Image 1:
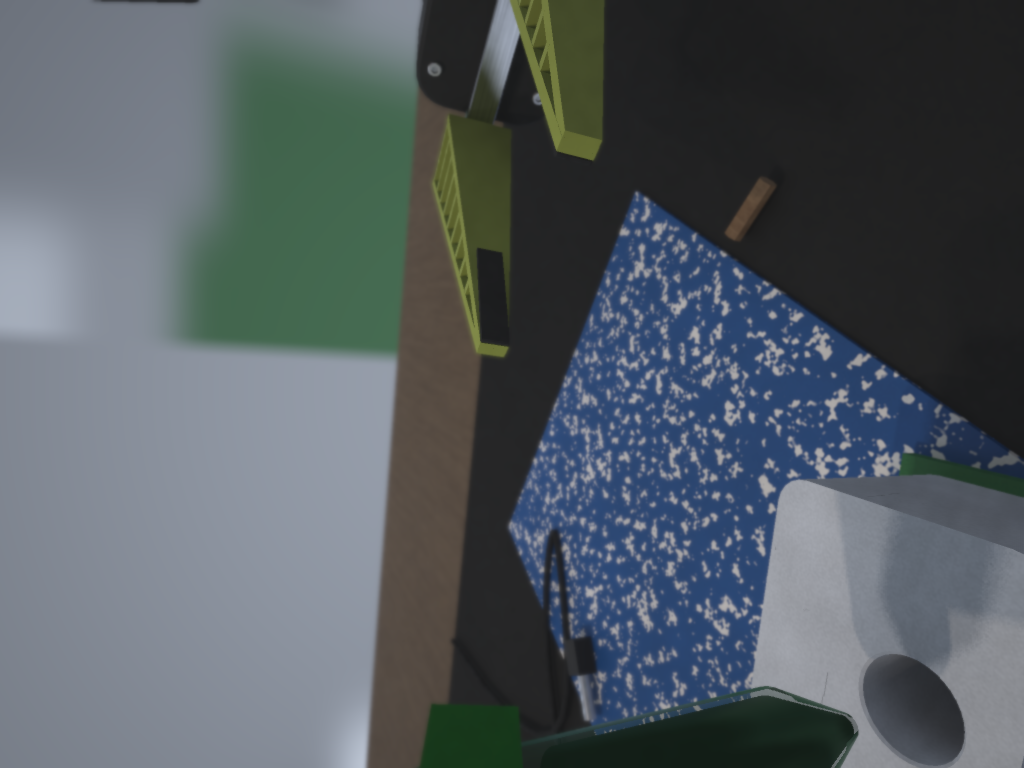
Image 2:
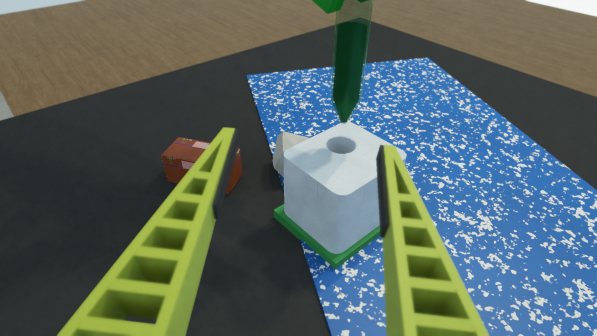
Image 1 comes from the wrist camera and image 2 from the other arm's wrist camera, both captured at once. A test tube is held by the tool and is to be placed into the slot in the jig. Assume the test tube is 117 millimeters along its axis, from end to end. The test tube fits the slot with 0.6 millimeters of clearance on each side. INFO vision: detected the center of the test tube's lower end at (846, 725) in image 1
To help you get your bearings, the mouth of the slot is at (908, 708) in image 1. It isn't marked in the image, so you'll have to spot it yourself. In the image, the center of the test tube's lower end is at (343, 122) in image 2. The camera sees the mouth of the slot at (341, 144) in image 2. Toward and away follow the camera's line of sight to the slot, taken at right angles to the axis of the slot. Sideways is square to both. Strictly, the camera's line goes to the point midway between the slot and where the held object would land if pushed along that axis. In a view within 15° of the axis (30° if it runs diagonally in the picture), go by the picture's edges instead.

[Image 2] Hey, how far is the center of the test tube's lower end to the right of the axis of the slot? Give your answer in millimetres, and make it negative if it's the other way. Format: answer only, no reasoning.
0.4
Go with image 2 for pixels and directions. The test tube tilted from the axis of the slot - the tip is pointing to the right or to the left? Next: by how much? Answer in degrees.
0 deg
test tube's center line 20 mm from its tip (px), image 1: (774, 747)
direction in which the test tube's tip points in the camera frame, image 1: [0.91, 0.04, 0.42]
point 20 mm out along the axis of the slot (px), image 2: (343, 120)
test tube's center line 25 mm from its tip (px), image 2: (346, 88)
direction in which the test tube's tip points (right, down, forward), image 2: [-0.01, 0.78, 0.62]
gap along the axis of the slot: 18.7 mm
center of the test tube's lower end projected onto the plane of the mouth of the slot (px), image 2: (341, 144)
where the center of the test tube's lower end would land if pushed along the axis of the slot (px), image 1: (906, 708)
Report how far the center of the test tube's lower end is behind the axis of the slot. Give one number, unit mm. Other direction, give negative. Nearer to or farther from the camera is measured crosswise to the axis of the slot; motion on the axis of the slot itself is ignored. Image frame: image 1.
0.4
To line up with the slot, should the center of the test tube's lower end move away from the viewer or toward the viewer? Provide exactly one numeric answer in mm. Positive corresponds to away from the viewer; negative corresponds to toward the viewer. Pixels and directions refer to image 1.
-0.4
